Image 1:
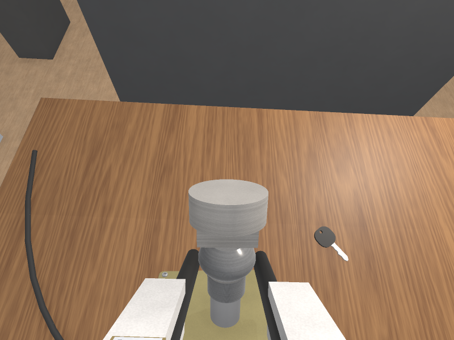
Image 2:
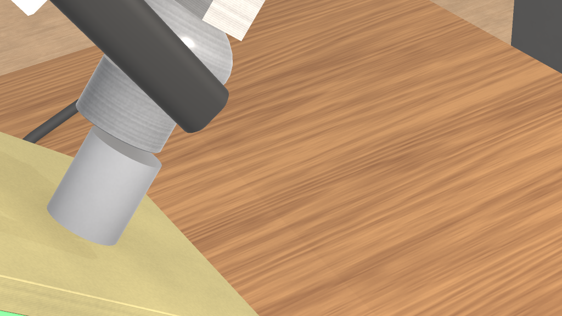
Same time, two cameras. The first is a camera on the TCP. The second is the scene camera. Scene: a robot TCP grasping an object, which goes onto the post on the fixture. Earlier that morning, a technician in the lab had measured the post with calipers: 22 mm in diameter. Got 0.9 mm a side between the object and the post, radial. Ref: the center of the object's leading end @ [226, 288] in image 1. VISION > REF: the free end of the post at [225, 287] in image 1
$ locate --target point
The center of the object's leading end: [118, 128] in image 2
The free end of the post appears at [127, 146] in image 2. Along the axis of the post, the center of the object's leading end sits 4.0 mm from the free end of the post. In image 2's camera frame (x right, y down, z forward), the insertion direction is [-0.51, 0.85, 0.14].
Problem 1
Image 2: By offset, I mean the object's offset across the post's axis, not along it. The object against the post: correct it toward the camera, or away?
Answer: away
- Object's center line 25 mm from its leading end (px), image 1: [226, 258]
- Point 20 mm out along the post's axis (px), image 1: [226, 264]
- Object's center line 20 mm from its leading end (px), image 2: [154, 65]
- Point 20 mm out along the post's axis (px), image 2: [162, 84]
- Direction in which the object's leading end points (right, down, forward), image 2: [-0.51, 0.85, 0.14]
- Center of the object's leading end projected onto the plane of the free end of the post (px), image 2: [111, 140]
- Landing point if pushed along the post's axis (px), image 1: [226, 293]
